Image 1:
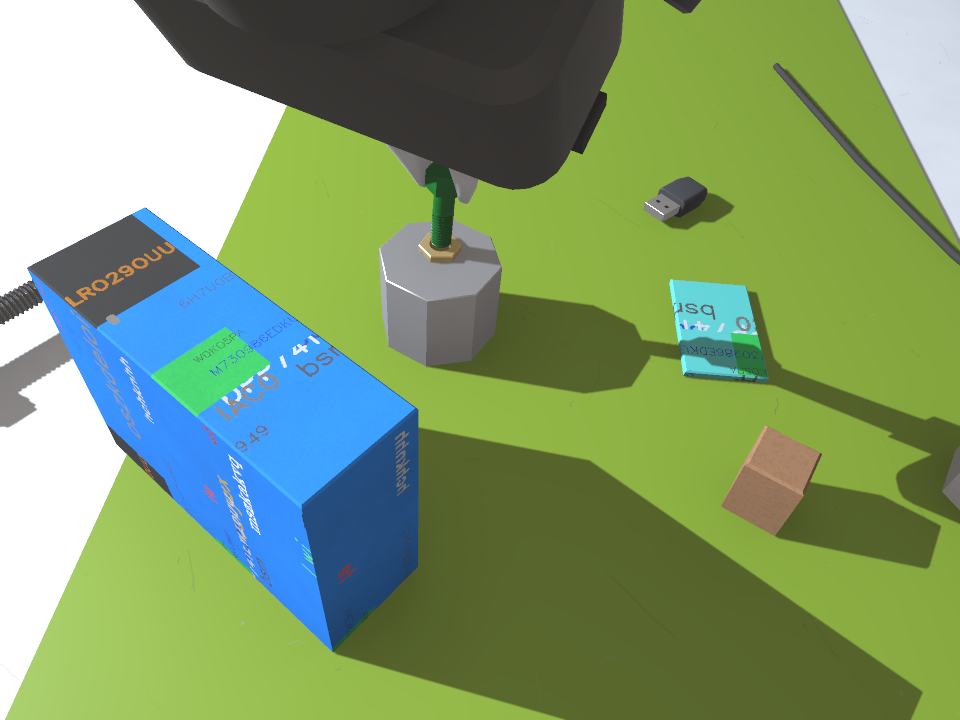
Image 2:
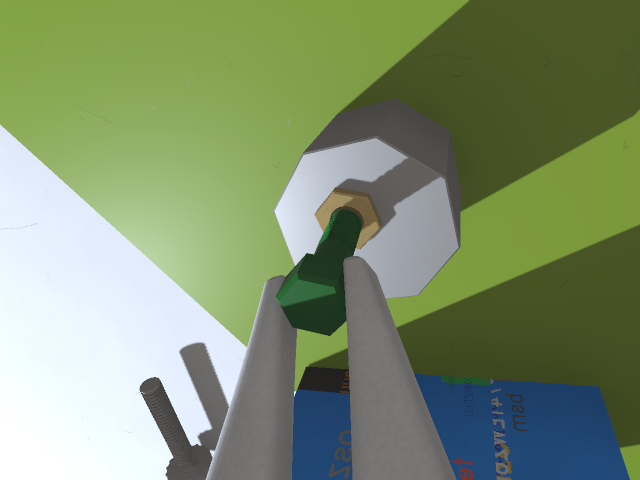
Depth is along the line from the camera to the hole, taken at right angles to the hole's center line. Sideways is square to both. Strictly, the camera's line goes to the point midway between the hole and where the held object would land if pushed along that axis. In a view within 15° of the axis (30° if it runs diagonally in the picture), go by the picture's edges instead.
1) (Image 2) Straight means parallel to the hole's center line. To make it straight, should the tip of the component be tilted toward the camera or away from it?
The tip should be tilted 2° toward the camera.
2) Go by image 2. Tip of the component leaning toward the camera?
No
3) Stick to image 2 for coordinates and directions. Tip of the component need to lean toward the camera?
Yes
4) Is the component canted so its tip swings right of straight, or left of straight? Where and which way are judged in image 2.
Left
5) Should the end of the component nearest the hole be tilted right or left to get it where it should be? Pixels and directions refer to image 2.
right
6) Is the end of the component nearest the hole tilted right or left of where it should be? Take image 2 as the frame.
left
